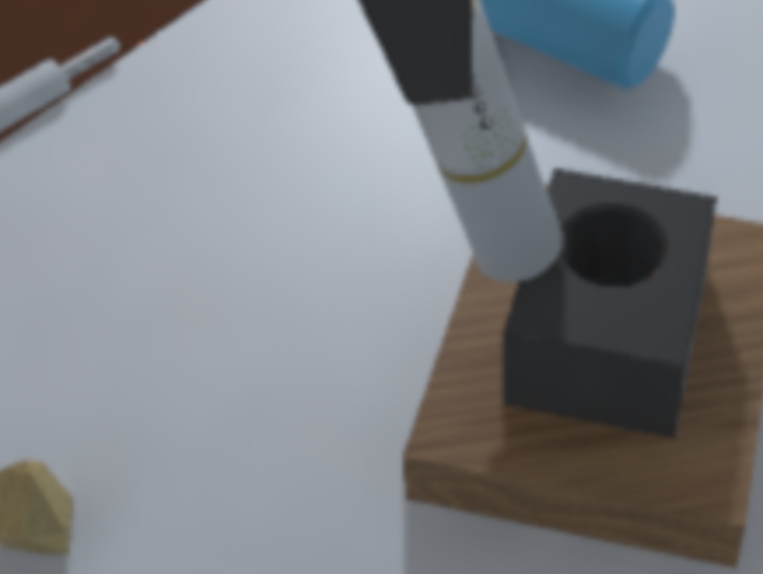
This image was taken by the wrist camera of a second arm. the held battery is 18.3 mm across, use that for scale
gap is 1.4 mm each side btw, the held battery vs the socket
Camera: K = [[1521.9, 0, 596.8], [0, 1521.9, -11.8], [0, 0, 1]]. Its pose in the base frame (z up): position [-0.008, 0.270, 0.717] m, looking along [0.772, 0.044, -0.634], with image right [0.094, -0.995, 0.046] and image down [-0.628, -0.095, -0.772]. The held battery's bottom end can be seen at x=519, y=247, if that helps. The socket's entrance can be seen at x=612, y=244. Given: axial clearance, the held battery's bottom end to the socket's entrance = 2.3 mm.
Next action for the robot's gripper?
Swing the held battery's top 15° to the right, pivoting on its tip. Shift the held battery 19.2 mm to the right and 3.9 mm away from the viewer. Then slide it straight in.
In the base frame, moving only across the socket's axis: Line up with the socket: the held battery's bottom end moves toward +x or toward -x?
+x
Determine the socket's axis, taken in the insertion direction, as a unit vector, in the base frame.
[0.00, 0.00, -1.00]
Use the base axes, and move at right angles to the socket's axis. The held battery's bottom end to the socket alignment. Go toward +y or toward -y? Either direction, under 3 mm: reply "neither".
-y
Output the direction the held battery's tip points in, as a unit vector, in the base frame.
[0.04, -0.26, -0.97]
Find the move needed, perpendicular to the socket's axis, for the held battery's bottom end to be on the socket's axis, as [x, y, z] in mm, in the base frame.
[5.3, -18.9, 0.0]
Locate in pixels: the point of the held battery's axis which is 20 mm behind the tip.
x=494, y=181
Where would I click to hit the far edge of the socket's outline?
x=613, y=206
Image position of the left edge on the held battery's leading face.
x=476, y=252
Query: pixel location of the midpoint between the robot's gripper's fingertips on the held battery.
x=440, y=62
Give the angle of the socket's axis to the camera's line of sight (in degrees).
41
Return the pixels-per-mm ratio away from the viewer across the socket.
3.7
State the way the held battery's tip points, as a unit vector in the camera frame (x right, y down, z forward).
[0.21, 0.75, 0.63]
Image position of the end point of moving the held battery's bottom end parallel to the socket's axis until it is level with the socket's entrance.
x=519, y=254
